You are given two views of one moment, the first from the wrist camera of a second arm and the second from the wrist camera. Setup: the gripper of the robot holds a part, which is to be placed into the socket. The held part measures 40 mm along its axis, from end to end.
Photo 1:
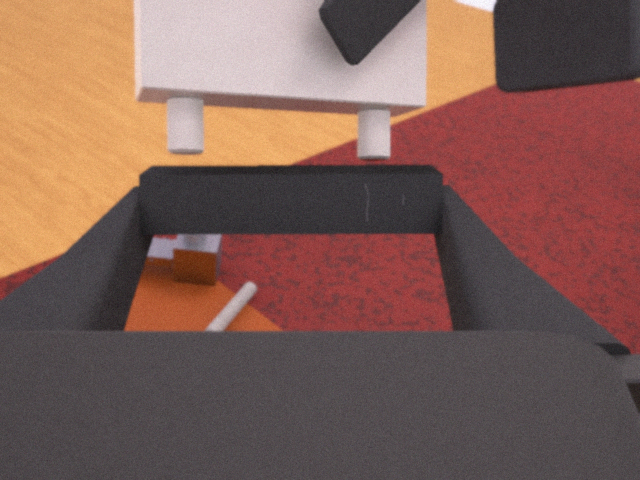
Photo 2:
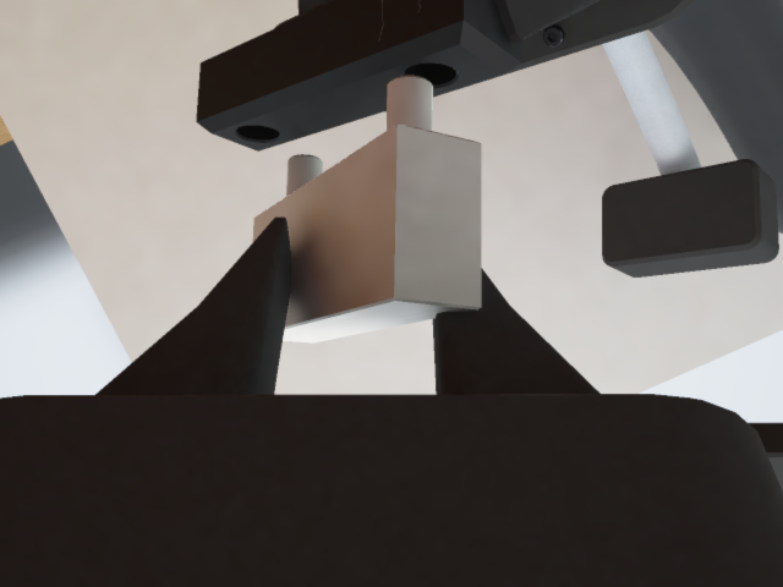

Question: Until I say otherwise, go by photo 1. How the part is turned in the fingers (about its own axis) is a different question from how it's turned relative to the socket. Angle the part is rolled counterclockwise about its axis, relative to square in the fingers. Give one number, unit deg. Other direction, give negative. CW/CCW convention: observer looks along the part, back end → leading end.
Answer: -30
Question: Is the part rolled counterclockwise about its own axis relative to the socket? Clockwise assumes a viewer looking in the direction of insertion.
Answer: yes
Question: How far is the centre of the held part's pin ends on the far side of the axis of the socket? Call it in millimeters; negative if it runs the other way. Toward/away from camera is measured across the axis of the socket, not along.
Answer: -4.7
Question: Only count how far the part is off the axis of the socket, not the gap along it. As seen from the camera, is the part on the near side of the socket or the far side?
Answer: near
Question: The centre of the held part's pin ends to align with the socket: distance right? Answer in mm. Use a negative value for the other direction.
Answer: +0.5
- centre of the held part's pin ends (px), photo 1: [284, 156]
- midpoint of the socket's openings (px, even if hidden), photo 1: [287, 167]
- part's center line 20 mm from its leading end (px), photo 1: [284, 70]
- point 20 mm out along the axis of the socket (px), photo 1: [286, 84]
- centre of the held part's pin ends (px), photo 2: [351, 126]
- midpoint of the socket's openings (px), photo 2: [336, 108]
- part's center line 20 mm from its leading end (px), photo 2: [348, 224]
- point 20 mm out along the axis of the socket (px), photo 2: [331, 207]
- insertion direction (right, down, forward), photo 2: [0.03, -0.99, 0.16]
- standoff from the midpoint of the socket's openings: 2.2 mm
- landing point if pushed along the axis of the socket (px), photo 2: [351, 116]
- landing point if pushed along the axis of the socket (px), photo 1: [284, 166]
